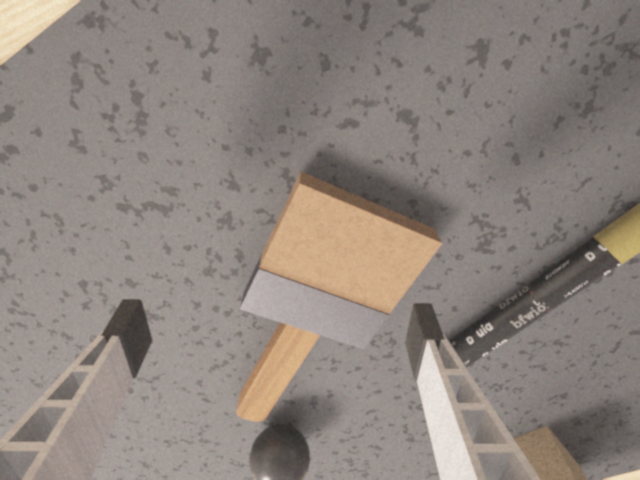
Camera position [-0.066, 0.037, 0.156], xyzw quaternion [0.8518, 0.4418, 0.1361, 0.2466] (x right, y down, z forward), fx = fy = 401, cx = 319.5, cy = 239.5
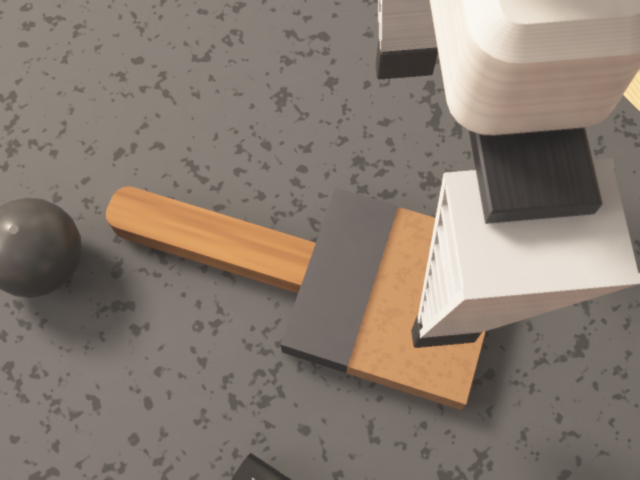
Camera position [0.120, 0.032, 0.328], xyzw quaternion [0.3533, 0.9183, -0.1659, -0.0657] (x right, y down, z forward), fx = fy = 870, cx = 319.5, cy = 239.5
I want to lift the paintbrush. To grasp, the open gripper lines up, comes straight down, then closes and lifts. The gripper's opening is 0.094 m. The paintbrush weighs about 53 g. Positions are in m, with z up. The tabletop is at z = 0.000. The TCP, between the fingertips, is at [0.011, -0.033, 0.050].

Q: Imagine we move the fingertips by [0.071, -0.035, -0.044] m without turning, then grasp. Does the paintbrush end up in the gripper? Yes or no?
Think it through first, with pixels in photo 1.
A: Open fingertips: [229, 366] and [396, 367]
Their height above the table: 0.005 m
Way in: clear.
The fingers overlap it by 0.007 m from their tips.
Width at the pads: 0.021 m
Once gripped, the pads press on it head-on.
Weight: about 53 g
Center of mass: [314, 304], 0.052 m horizontally from the middle of where it's gripped
The pads can hold that.
Answer: Yes

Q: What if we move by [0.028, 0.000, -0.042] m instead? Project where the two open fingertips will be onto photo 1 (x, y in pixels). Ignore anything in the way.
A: [223, 292] and [418, 294]

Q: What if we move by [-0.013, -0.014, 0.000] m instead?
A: [91, 316] and [356, 319]

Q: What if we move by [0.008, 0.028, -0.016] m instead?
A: [230, 271] and [474, 275]
